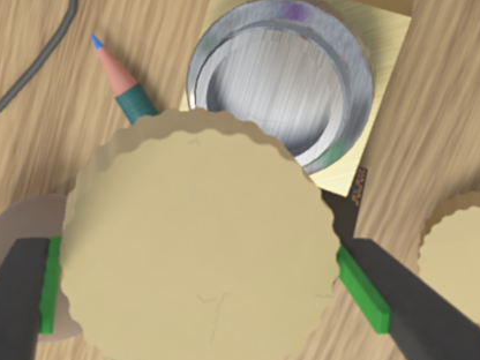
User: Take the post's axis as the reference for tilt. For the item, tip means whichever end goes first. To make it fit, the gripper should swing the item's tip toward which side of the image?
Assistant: Right
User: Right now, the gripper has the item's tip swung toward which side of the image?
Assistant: Left
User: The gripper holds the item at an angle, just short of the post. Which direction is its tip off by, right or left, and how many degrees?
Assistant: Left, 20.8 degrees
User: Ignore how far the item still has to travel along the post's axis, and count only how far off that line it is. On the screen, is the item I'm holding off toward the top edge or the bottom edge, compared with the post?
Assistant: bottom
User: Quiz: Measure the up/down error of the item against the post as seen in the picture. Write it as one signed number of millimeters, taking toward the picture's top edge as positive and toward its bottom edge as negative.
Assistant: -5 mm
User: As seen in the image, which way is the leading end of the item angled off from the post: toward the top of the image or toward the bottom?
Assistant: bottom
